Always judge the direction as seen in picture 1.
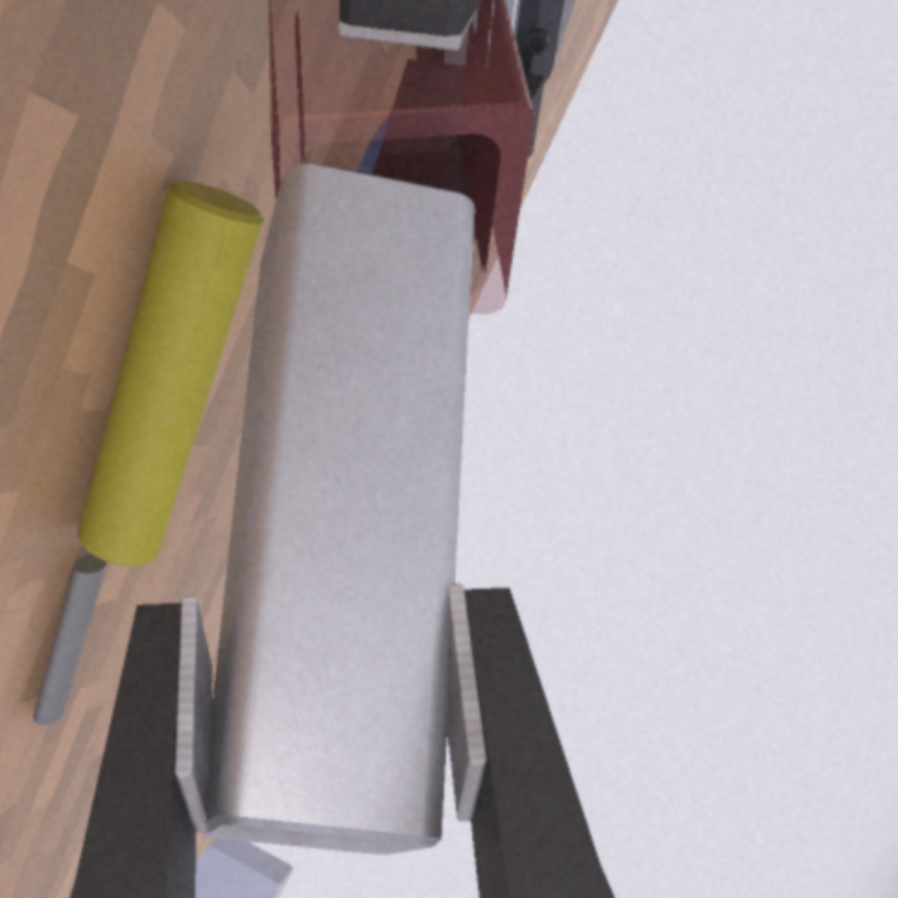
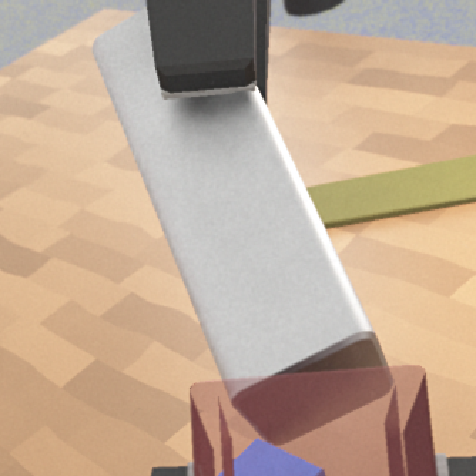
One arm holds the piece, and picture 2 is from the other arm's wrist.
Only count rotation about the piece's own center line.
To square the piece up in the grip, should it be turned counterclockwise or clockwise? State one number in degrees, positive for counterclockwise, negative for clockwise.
13
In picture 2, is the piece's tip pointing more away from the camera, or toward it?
Toward
